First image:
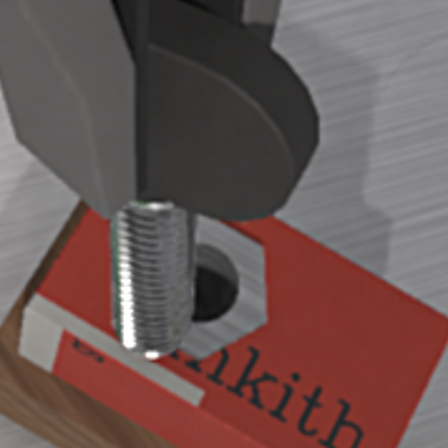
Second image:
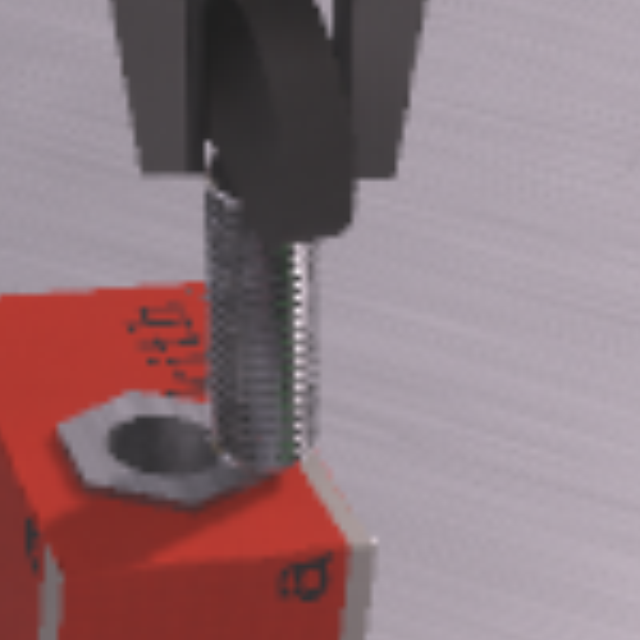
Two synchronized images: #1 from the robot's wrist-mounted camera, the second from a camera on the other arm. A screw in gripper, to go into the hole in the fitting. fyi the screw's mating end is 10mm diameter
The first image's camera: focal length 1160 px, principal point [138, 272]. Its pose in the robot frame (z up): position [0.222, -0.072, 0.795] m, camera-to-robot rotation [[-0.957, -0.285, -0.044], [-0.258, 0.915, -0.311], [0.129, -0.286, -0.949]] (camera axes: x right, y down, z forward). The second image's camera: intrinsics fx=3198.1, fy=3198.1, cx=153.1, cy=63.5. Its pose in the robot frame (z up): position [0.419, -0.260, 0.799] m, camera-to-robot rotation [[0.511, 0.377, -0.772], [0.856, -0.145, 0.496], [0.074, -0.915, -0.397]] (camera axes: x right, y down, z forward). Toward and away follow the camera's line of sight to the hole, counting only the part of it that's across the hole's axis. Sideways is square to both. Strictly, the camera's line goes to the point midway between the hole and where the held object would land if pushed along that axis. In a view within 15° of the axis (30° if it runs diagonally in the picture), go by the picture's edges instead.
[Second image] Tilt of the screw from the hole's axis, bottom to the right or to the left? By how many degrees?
4 degrees right
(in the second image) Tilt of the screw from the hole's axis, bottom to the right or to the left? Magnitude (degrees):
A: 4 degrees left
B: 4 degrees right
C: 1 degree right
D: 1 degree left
B
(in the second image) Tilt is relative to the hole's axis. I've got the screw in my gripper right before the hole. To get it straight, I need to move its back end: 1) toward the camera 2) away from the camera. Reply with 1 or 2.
2
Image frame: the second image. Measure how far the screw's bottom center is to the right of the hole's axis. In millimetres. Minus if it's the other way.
8.8
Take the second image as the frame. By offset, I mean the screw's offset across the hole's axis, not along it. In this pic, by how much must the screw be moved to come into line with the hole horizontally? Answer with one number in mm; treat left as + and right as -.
+8.8 mm
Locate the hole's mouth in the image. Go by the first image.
[198, 282]
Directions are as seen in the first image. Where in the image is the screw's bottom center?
[151, 324]
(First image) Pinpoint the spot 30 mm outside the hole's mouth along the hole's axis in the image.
[249, 203]
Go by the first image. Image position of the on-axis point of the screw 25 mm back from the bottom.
[154, 210]
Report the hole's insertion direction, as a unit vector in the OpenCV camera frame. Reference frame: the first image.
[-0.13, 0.29, 0.95]
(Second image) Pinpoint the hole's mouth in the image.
[164, 445]
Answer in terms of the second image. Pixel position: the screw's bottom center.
[262, 437]
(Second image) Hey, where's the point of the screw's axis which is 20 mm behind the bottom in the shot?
[262, 277]
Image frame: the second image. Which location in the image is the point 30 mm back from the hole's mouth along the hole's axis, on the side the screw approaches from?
[190, 147]
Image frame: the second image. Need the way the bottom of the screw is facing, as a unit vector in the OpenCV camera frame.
[0.02, 0.77, 0.64]
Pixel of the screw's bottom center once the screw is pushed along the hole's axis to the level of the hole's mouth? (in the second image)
[261, 451]
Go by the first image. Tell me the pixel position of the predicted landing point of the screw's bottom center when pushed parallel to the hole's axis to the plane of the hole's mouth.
[150, 327]
